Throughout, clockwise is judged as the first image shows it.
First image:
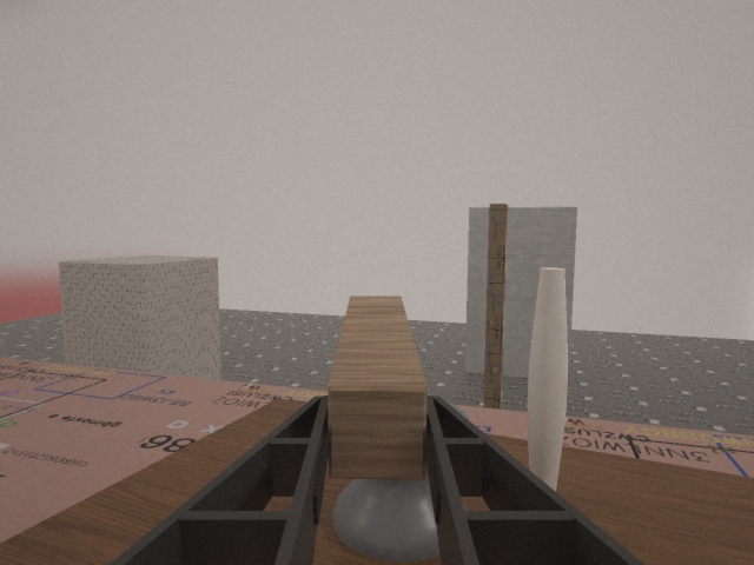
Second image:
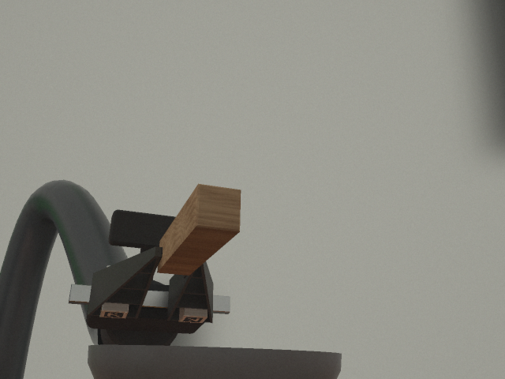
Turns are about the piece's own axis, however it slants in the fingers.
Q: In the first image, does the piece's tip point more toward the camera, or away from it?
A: Away

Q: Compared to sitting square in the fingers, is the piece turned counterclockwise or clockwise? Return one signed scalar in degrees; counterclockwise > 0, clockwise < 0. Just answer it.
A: -0.4
